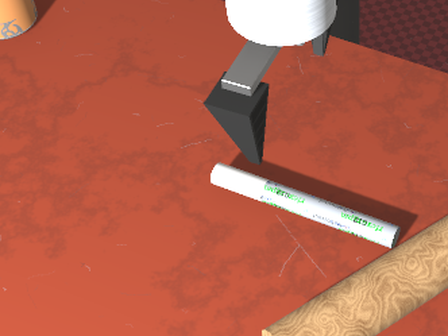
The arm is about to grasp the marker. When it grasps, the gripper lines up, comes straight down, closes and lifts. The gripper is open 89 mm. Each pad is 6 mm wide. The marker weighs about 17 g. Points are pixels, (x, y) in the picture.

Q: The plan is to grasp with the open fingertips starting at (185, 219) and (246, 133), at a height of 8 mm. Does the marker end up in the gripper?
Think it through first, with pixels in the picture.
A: Way in: clear.
The fingers overlap it by 8 mm from their tips.
Width at the pads: 15 mm
Once gripped, the pads press on it about 5° from head-on.
Weight: about 17 g
Center of mass: (303, 204), 68 mm horizontally from the middle of where it's gripped
The pads can hold that.
Answer: Yes.
